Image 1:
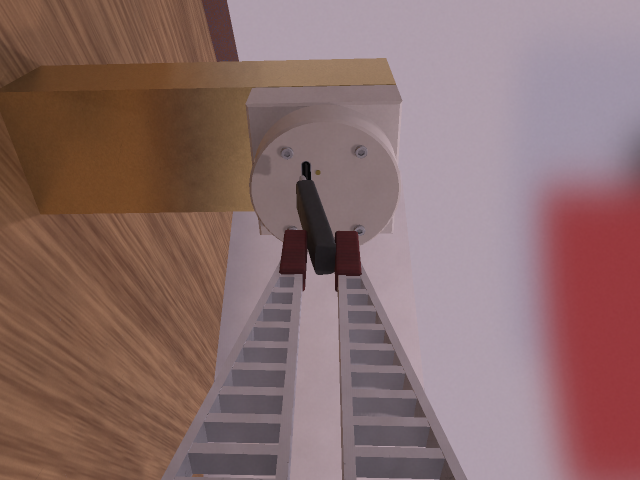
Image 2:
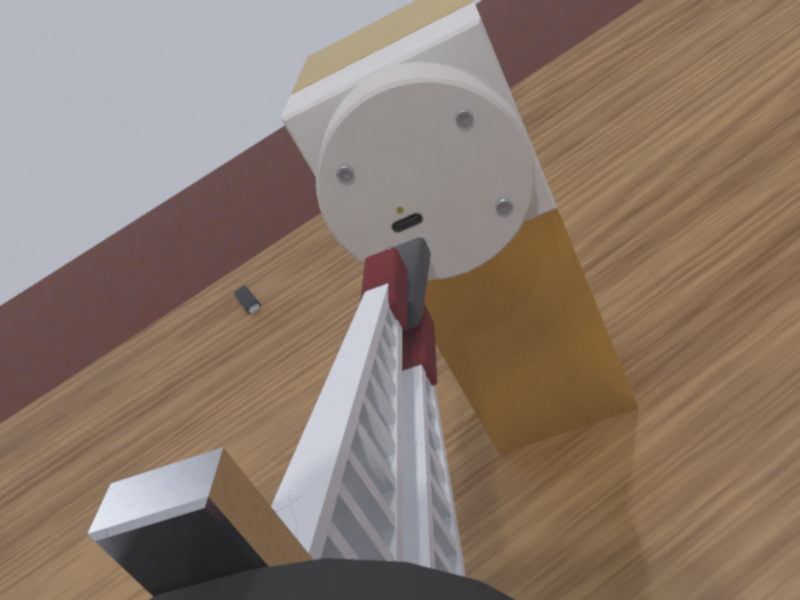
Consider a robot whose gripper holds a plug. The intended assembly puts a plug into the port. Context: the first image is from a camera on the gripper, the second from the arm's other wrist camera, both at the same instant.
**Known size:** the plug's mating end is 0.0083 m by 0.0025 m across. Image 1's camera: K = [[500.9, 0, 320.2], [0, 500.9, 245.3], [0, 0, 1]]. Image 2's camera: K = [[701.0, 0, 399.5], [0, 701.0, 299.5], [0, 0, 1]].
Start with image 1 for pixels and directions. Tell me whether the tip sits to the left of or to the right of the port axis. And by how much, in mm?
1.2 mm left
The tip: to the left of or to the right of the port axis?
left
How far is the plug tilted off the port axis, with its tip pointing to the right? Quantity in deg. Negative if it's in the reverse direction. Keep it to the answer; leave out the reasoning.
-11
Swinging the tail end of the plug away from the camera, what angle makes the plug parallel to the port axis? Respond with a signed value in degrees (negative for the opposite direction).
+1
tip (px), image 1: [302, 185]
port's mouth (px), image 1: [306, 172]
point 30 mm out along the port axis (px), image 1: [303, 212]
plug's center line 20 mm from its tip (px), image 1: [310, 212]
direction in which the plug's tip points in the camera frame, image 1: [-0.17, -0.55, 0.82]
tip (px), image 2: [409, 244]
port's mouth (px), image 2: [407, 222]
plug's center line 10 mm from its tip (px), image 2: [406, 257]
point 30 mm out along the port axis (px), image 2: [407, 279]
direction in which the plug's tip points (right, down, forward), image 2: [0.09, -0.40, 0.91]
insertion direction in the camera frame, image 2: [0.01, -0.55, 0.83]
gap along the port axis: 10.7 mm
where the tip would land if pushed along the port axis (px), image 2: [408, 226]
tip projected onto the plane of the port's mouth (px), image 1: [303, 172]
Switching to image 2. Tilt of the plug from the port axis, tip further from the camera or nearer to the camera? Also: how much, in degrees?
10° further
